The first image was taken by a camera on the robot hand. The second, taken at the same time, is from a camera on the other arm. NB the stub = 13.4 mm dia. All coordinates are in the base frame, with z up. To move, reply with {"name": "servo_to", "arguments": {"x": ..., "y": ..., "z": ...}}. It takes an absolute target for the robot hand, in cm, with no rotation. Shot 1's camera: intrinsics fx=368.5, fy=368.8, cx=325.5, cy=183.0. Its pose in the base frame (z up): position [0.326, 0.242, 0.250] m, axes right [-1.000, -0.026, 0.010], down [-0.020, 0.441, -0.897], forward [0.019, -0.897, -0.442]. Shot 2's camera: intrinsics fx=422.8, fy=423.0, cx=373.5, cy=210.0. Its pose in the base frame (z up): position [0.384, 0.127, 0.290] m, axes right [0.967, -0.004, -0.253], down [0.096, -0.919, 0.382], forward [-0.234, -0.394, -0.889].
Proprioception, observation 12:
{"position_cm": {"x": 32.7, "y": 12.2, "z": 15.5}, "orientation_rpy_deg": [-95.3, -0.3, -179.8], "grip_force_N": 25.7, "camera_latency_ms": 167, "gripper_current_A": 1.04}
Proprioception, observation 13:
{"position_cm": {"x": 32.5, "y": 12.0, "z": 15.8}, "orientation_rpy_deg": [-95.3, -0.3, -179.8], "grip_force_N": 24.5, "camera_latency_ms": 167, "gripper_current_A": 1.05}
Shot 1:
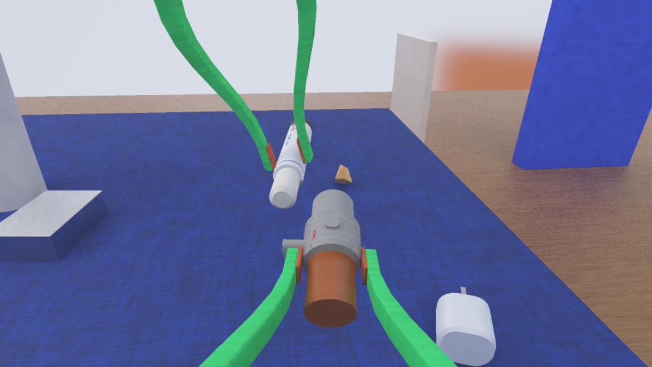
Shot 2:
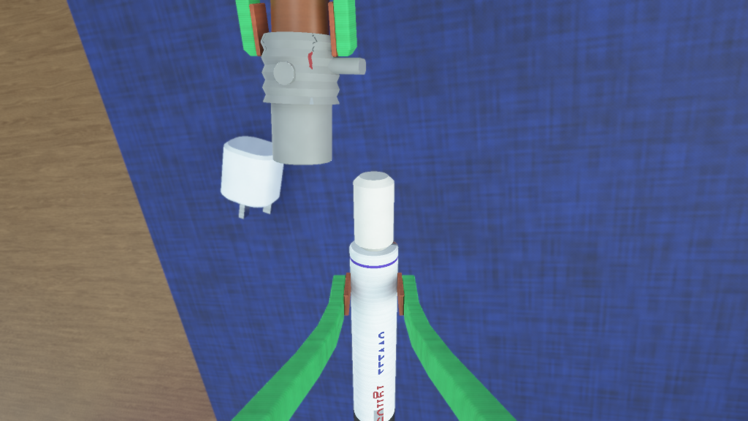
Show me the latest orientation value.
[-95.3, -0.3, -179.8]
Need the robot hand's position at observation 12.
{"x": 32.7, "y": 12.2, "z": 15.5}
